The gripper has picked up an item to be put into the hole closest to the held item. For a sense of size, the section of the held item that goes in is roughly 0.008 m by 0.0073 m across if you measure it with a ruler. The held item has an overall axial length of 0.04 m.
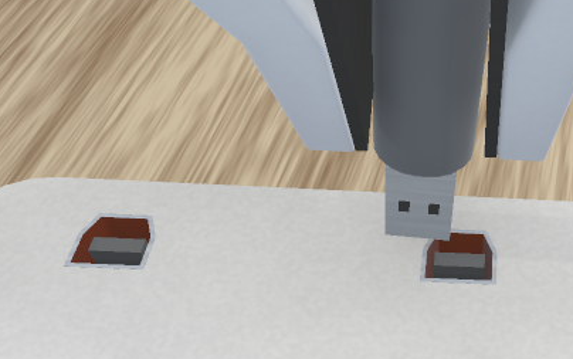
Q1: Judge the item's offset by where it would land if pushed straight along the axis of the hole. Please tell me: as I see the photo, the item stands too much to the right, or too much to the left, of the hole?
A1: Too much to the left

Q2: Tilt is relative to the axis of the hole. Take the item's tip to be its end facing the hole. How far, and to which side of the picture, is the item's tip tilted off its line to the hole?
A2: 4° to the left

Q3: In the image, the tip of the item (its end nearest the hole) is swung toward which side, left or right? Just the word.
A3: left

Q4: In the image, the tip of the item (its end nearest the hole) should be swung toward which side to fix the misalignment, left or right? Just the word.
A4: right

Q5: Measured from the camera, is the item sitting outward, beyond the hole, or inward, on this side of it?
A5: Outward

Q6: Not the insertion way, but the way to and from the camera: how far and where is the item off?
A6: 4.6 mm too far from the camera

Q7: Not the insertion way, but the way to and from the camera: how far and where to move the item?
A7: 4.6 mm closer to the camera
